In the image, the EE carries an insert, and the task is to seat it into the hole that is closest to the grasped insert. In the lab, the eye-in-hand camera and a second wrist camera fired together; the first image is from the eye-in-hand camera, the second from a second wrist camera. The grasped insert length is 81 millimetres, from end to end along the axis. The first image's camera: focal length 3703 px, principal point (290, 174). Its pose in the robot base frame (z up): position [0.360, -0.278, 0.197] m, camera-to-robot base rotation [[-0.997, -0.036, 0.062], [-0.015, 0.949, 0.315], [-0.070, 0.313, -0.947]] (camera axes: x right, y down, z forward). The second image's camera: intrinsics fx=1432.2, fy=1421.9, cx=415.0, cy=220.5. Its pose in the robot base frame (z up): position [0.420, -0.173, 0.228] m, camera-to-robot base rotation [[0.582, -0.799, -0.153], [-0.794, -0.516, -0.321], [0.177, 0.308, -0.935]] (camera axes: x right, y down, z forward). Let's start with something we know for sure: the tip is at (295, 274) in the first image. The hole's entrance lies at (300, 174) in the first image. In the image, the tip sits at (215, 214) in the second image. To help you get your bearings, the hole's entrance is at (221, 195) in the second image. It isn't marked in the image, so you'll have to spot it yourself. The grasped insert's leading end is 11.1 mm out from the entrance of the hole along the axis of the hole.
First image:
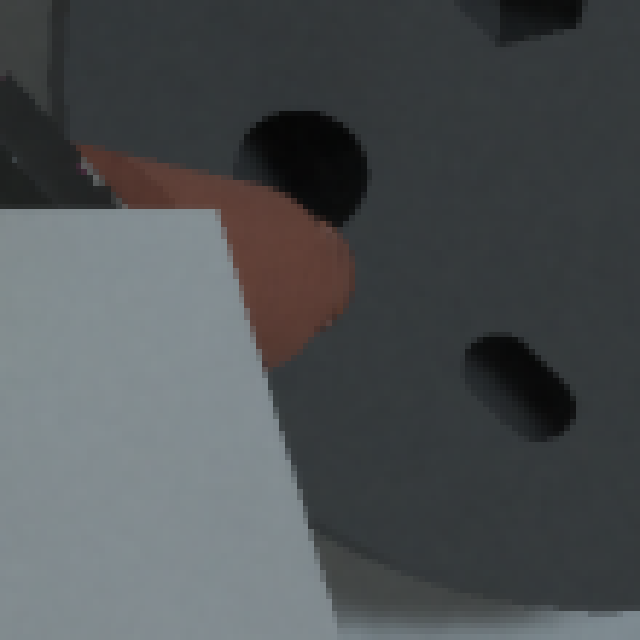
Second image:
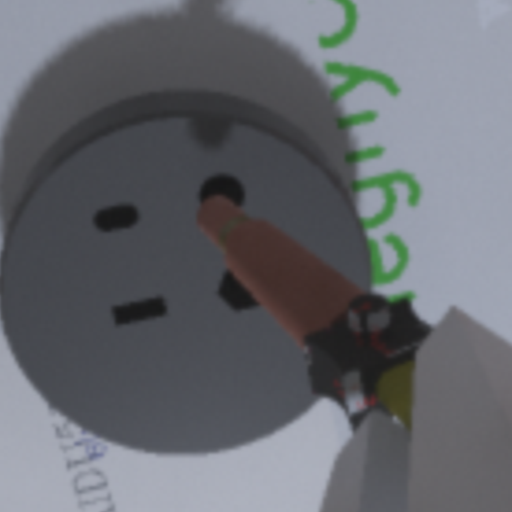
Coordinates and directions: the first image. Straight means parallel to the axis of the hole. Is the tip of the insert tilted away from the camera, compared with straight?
Yes

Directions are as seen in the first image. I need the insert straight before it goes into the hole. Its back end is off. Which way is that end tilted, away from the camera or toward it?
Toward the camera.

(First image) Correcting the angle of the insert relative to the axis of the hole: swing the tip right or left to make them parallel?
left

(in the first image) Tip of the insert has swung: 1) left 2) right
2

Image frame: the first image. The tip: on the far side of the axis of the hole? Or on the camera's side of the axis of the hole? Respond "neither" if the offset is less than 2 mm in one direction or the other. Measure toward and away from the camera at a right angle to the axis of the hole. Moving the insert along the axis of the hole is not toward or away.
neither

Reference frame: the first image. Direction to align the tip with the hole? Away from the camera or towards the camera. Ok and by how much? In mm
1 mm towards
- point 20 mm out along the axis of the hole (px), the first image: (271, 307)
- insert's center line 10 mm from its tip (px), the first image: (253, 277)
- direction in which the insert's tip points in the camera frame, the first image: [0.19, 0.01, 0.98]
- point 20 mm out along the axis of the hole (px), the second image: (229, 236)
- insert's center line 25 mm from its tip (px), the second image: (287, 279)
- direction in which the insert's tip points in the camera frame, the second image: [-0.50, -0.35, 0.80]
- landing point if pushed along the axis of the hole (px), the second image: (211, 193)
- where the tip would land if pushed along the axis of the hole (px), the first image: (309, 202)

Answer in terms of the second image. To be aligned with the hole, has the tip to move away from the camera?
yes
